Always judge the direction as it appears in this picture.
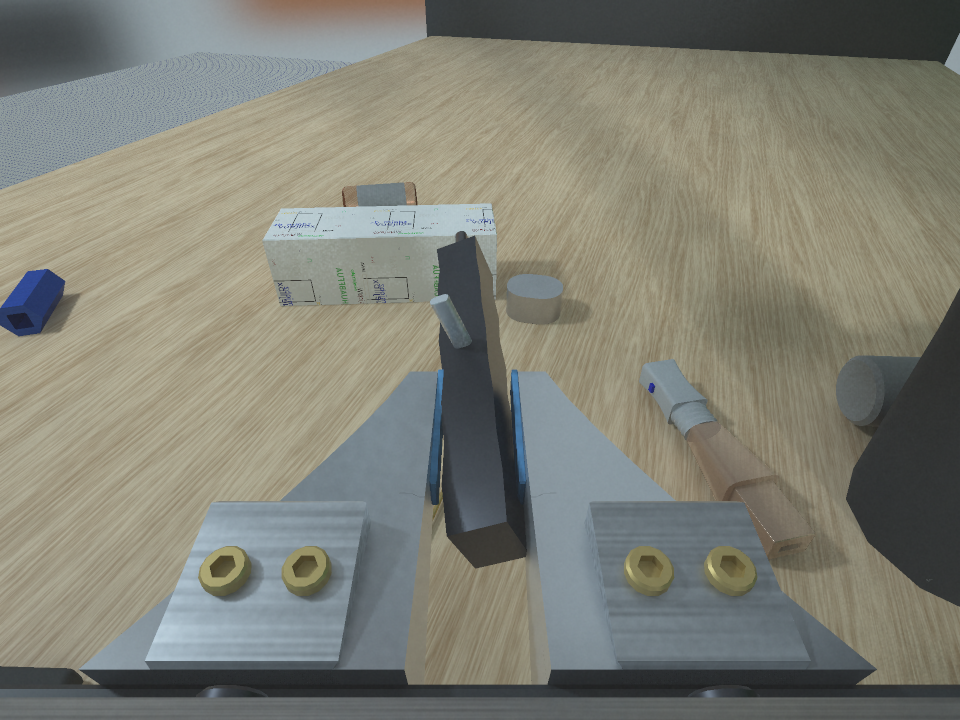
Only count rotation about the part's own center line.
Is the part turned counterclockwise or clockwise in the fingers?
Counterclockwise
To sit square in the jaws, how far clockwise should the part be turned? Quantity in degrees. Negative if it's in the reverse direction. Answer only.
20
